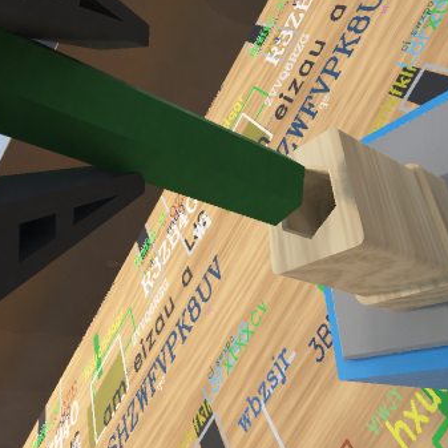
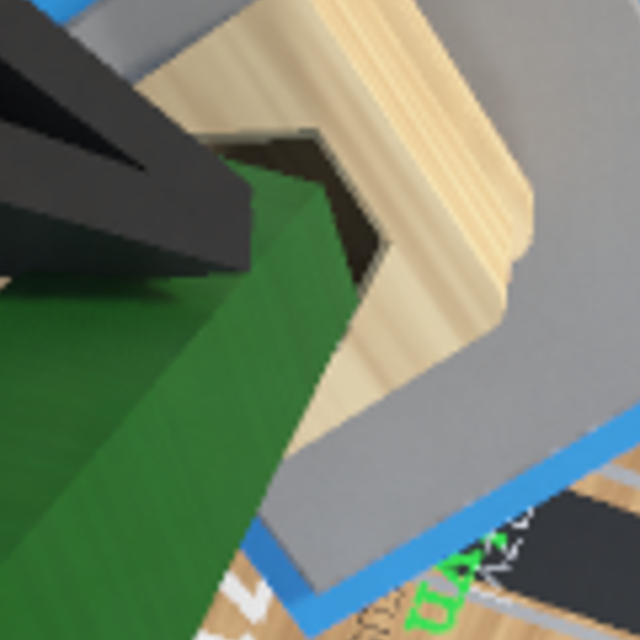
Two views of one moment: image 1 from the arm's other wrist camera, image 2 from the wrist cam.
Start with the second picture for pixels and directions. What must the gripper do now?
Roll the held peg 17° counterclockwise, as seen from its tail end. Then guide it straight in.
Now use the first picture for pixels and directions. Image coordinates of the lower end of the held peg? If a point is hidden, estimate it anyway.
(282,189)
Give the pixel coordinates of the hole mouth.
(305,199)
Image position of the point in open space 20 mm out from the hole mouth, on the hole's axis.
(244,175)
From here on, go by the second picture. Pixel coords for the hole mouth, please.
(262,246)
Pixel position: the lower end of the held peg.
(243,268)
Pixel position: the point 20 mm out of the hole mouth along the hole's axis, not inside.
(213,303)
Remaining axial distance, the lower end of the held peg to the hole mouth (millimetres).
8.1 mm
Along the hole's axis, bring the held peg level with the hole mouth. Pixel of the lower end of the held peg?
(262,247)
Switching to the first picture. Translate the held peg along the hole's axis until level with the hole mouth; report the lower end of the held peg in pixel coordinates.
(305,199)
